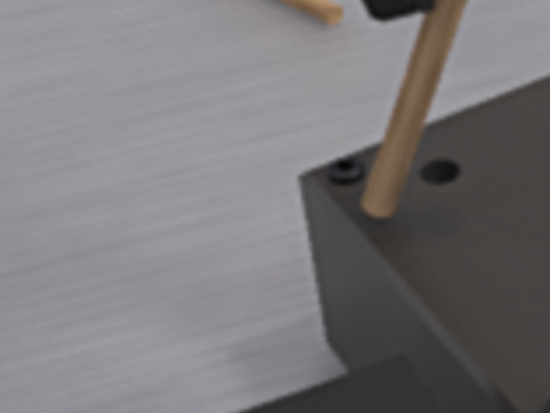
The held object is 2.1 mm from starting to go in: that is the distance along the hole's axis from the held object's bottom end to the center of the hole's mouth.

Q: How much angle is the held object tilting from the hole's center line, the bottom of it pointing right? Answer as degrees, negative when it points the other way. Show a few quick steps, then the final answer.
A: Bottom at x=378, y=206
30 mm back along its center line: x=438, y=28
If it were straight, that would be at x=353, y=23
The difference has a component of 83.7 px right
At about 7.75 px/mm, that's 83.7 / 7.75 = 10.8 mm
Its rear end leans asin(10.8 / 30) = 21° that way, so its bottom points left
Answer: -21

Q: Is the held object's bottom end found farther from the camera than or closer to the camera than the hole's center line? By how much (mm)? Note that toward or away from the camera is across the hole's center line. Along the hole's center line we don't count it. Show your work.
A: Bottom at x=378, y=206, hole at x=440, y=171
Gap along the axis ≈ 2.1 mm
Pushed straight in, it lands at x=379, y=218
Its miss has a component of 39.1 px closer to the camera
Scale that way ≈ 4.25 px/mm
Offset = 39.1 / 4.25 = 9.2 mm
Answer: 9.2 mm closer
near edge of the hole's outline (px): x=441, y=184
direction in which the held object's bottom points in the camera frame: [-0.28, 0.81, 0.52]
